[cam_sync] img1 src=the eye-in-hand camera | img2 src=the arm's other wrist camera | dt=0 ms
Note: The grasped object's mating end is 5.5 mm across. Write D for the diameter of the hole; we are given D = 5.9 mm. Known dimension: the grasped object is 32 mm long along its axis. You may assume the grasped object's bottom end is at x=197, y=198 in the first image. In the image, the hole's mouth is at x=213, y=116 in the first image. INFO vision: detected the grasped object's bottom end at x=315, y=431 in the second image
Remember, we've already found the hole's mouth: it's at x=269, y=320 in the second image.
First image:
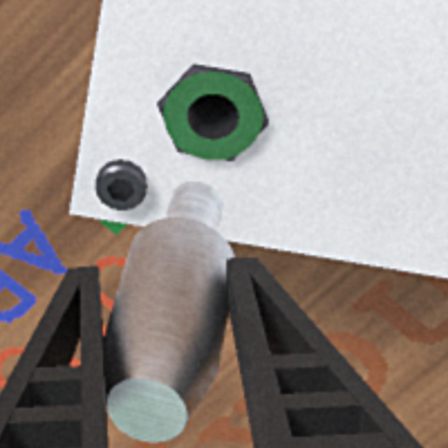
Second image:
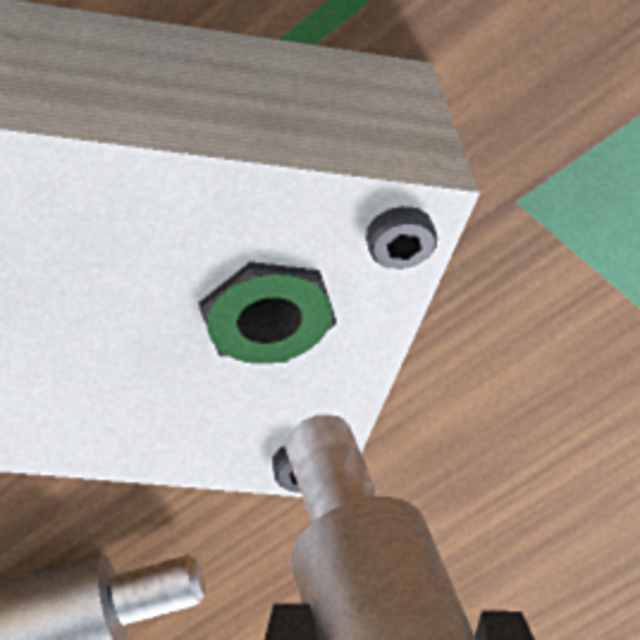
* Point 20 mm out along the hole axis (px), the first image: x=214, y=211
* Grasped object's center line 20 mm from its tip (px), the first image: x=168, y=321
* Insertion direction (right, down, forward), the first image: [0.11, -0.35, 0.93]
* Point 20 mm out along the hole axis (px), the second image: x=303, y=515
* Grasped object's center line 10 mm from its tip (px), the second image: x=354, y=535
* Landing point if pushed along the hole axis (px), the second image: x=291, y=301
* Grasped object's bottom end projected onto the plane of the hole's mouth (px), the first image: x=198, y=134

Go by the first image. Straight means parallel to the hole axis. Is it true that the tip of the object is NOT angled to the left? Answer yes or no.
yes

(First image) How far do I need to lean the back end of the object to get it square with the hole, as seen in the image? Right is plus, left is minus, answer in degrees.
7°

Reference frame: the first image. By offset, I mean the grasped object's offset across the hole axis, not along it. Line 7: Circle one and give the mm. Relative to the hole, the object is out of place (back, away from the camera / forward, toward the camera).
Back, away from the camera, 2 mm

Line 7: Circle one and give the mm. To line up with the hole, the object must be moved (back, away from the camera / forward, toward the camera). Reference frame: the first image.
Forward, toward the camera, 2 mm

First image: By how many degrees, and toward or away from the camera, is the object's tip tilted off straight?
3 degrees, toward the camera.

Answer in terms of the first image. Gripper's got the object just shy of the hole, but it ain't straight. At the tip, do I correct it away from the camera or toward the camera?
Away

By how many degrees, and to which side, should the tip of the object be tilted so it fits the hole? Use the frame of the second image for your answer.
8° to the right
